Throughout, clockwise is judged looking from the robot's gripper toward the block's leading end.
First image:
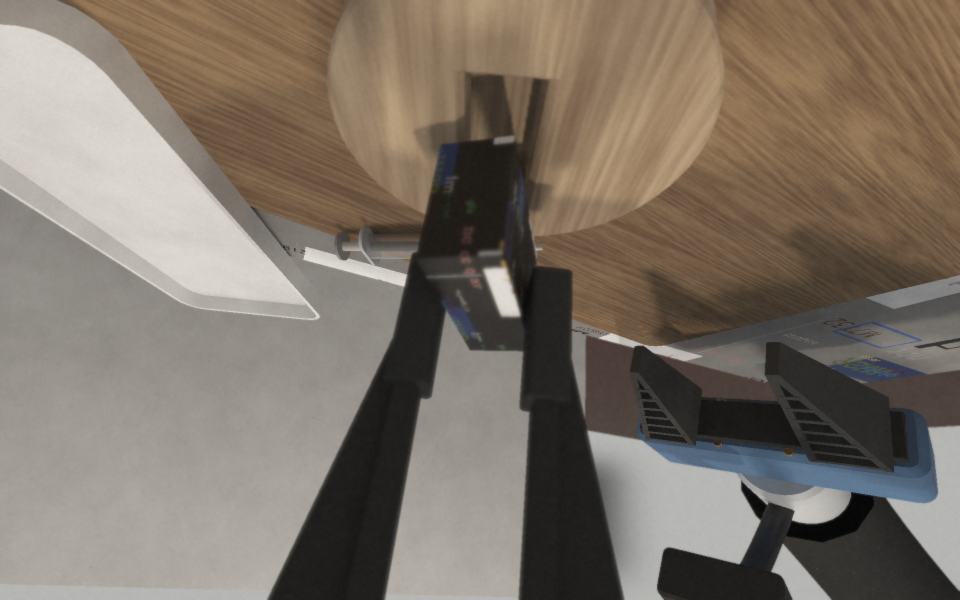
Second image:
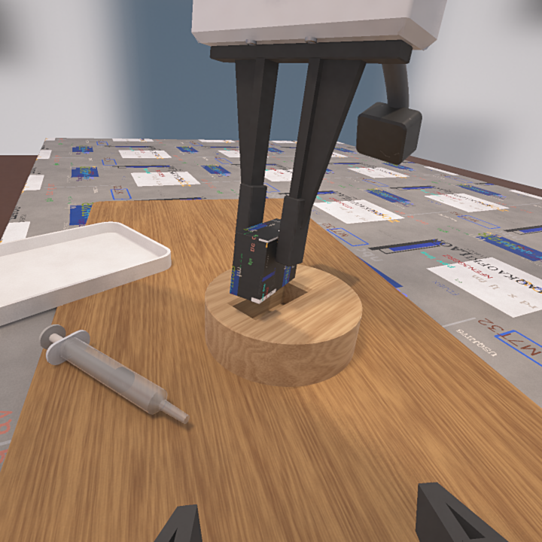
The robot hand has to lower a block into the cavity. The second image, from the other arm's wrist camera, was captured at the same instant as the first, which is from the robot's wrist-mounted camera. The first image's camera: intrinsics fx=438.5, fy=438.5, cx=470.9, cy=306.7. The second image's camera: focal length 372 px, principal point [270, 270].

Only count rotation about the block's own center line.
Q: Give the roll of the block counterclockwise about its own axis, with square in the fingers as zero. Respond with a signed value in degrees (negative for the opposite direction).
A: +15
